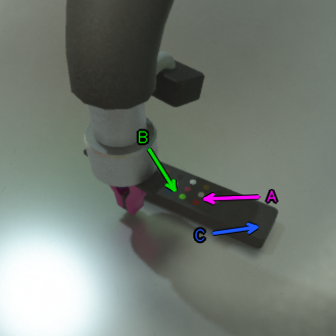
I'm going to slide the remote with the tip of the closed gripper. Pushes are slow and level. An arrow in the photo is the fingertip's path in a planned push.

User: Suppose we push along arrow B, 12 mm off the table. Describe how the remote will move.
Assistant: It slides, and turns counterclockwise by about 25° (seen from above).

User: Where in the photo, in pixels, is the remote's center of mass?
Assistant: (197, 198)

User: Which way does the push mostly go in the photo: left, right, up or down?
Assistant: down

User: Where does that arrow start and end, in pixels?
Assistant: From (149, 149) to (174, 189)
